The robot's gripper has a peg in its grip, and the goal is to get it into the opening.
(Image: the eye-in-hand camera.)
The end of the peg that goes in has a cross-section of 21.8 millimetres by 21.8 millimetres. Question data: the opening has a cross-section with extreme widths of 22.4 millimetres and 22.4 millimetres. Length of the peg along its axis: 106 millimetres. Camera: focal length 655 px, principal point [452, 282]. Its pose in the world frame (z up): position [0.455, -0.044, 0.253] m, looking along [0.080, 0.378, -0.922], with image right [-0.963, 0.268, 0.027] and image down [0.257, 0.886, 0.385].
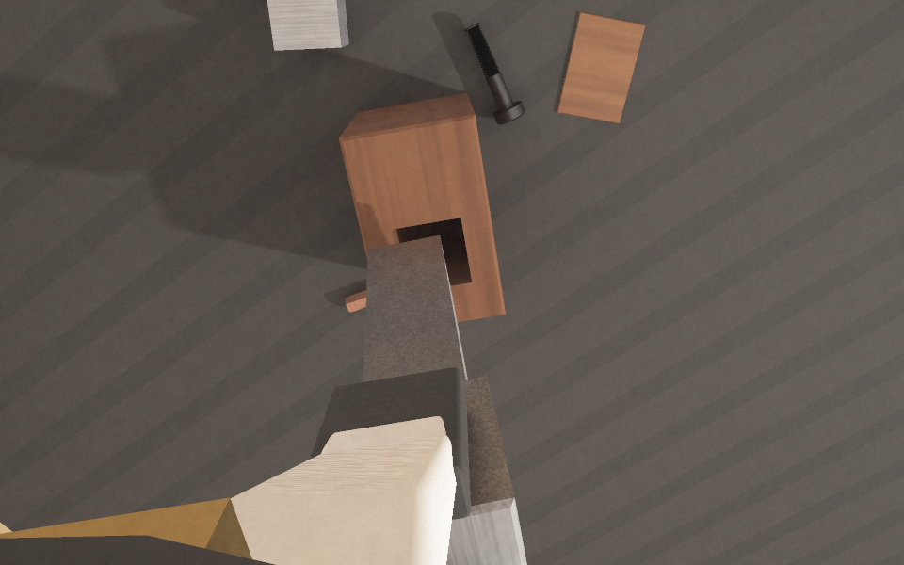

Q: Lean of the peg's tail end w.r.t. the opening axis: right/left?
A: Right
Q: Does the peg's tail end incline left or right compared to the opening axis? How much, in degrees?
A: 4° right
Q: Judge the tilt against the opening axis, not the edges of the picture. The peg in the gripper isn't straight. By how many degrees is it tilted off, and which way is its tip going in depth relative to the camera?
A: 7°, tip toward the camera
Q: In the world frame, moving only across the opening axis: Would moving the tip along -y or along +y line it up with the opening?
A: +y
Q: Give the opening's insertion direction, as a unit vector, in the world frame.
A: [0.00, 0.00, -1.00]
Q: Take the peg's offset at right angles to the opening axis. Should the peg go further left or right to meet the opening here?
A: right
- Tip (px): [411, 273]
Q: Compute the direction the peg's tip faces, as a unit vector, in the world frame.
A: [0.03, -0.14, -0.99]
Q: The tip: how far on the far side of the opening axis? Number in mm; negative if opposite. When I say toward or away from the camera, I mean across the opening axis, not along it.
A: 1.4
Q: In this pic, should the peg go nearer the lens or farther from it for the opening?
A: Nearer
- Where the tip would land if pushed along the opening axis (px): [412, 259]
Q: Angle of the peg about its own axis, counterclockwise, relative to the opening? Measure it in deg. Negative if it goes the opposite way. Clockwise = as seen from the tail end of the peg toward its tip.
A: 1
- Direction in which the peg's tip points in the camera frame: [-0.09, -0.49, 0.86]
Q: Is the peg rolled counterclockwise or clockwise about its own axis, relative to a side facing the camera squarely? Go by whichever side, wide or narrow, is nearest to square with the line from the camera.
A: Counterclockwise
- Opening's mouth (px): [432, 256]
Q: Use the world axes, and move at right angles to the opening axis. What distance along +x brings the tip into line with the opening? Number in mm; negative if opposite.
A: -6.4
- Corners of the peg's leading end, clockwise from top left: [368, 249], [439, 235], [452, 296], [384, 309]
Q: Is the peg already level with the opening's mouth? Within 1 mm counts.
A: No
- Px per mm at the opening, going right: 3.1
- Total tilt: 8°
